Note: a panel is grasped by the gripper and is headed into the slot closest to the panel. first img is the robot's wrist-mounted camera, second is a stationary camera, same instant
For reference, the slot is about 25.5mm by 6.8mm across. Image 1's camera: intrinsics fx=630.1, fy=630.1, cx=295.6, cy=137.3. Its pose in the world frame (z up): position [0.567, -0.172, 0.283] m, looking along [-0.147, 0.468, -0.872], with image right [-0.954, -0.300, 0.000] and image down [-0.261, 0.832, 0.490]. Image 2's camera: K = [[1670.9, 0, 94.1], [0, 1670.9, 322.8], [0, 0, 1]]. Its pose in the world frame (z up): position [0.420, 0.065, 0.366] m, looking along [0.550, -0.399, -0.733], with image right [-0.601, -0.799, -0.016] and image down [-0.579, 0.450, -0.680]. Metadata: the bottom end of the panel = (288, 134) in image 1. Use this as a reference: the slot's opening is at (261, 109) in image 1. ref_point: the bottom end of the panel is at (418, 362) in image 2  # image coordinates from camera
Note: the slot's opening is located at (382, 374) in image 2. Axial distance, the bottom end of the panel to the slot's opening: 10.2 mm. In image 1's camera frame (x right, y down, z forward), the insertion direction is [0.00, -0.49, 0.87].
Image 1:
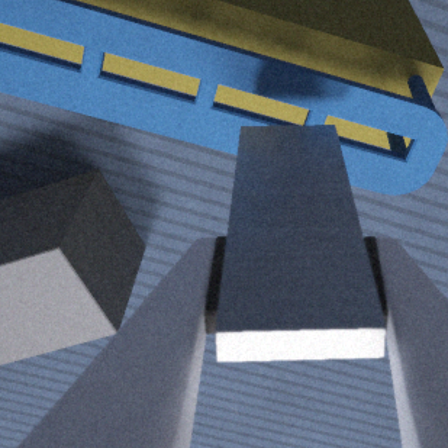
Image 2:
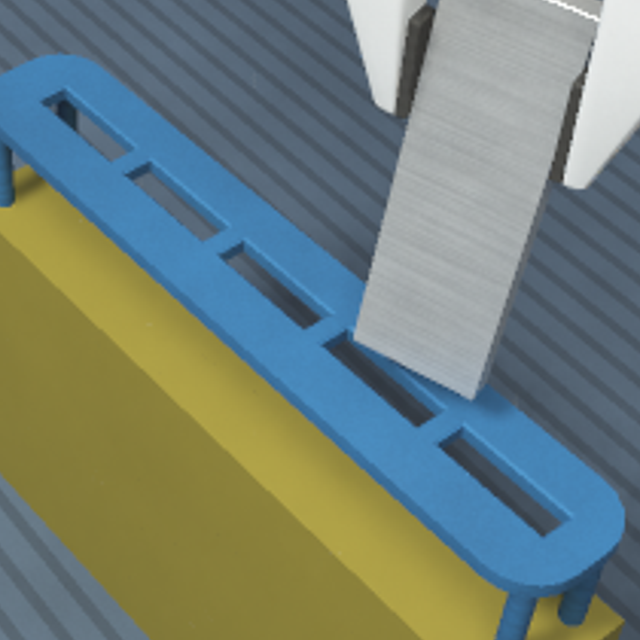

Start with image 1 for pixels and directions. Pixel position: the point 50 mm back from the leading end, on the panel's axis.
(294, 239)
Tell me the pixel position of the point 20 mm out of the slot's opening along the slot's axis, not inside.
(257, 146)
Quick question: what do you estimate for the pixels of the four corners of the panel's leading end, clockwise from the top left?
(240, 125), (335, 124), (334, 143), (241, 145)
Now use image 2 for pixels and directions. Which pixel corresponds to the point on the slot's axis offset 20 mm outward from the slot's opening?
(394, 300)
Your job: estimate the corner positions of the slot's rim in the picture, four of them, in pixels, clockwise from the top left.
(321, 342), (348, 326), (444, 408), (417, 425)
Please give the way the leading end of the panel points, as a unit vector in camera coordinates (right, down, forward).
[-0.08, 0.73, 0.68]
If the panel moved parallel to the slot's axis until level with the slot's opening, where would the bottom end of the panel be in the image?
(411, 399)
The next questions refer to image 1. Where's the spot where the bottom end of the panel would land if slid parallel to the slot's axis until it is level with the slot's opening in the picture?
(288, 116)
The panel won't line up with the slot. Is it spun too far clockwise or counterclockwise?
It's spun 17° too far counterclockwise.
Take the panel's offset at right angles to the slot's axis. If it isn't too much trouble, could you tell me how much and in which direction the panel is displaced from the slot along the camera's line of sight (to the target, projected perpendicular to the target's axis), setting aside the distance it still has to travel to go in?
2 mm away from the camera
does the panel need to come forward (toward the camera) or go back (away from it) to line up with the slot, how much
forward, 2 mm
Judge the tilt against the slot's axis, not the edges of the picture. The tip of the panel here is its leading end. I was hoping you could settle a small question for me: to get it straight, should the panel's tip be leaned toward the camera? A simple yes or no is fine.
Yes
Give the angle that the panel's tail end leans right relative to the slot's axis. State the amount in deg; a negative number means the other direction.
2
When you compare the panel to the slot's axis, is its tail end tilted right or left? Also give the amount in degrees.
right, 2°
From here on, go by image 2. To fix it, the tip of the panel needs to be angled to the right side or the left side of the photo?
It needs to be angled to the right side.
